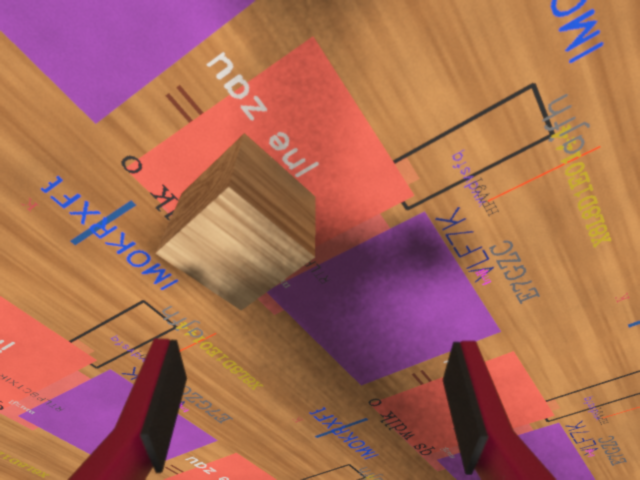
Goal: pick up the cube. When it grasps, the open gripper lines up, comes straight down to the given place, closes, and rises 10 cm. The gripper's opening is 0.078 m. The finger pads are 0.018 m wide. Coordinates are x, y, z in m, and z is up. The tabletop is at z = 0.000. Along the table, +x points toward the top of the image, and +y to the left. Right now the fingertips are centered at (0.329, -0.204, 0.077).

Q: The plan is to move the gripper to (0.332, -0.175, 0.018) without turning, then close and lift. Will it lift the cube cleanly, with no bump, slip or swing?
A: Yes.
